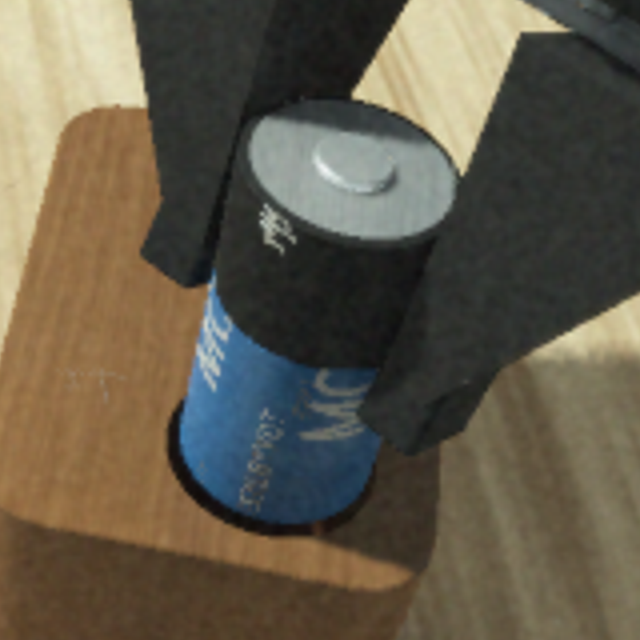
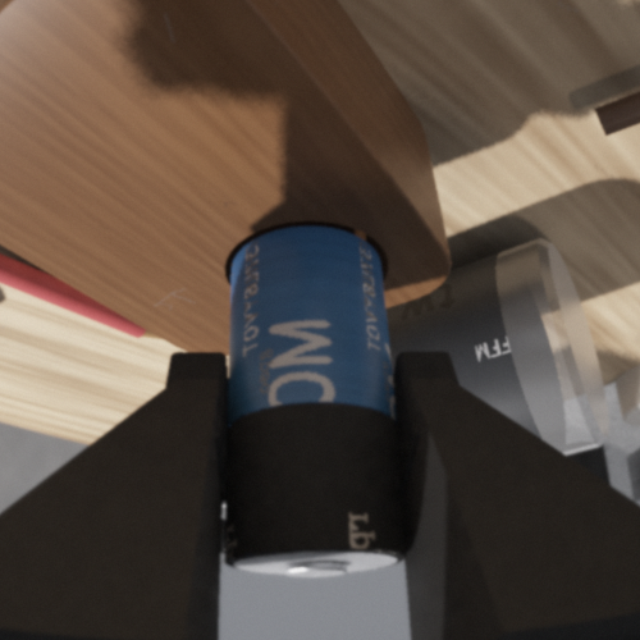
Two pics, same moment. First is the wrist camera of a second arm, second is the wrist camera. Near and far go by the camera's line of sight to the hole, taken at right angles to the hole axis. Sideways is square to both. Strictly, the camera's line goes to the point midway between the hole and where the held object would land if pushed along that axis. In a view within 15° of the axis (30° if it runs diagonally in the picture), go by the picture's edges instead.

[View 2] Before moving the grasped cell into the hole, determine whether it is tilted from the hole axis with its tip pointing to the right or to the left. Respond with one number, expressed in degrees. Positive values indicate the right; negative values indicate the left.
-0.2

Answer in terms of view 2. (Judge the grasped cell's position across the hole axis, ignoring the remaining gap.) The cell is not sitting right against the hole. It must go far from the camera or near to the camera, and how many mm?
Far from the camera, by 1 mm.

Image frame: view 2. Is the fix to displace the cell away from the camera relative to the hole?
Yes
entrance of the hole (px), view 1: (272, 451)
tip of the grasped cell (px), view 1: (275, 447)
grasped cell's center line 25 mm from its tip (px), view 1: (311, 318)
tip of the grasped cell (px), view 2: (306, 270)
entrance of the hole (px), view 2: (306, 272)
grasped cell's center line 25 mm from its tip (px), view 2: (311, 404)
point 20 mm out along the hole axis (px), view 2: (310, 376)
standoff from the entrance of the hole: 0 mm
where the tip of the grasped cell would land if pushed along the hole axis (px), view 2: (306, 269)
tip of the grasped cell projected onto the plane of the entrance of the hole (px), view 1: (275, 447)
